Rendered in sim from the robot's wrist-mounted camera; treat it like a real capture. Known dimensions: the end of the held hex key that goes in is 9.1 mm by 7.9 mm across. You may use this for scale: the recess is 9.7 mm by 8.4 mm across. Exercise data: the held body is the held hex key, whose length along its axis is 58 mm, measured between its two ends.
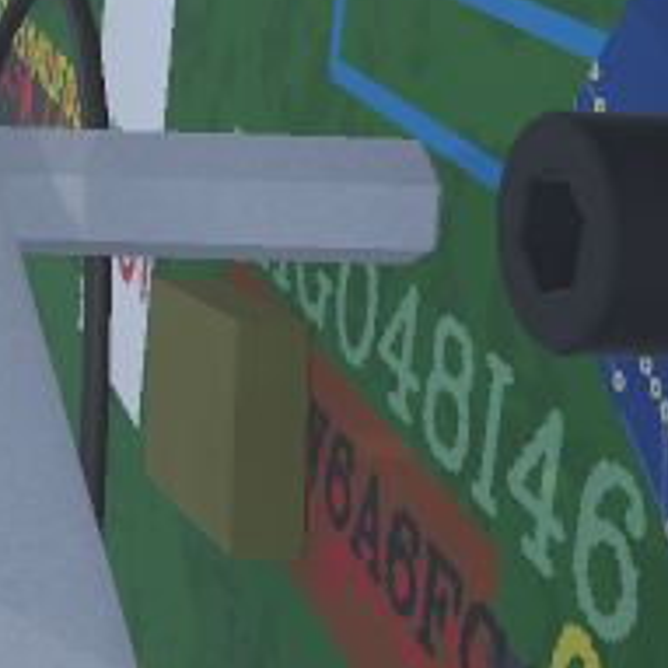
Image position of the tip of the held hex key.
[420, 202]
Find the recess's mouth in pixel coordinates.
[548, 231]
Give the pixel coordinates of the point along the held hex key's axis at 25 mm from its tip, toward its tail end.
[67, 192]
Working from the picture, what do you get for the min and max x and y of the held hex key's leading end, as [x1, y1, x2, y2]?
[399, 150, 442, 254]
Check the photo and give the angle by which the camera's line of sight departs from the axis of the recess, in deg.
64°
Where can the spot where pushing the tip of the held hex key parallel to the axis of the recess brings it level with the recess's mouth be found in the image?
[566, 206]
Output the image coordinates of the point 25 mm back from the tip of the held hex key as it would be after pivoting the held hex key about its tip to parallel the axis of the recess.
[67, 192]
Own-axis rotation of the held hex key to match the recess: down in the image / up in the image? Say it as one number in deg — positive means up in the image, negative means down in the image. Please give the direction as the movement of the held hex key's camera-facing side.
-4
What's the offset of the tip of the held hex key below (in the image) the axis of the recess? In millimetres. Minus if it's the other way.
-2
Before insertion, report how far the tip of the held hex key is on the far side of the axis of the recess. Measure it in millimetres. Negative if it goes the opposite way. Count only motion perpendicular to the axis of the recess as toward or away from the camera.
-3
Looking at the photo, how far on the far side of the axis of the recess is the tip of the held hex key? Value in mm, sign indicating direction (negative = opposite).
-3
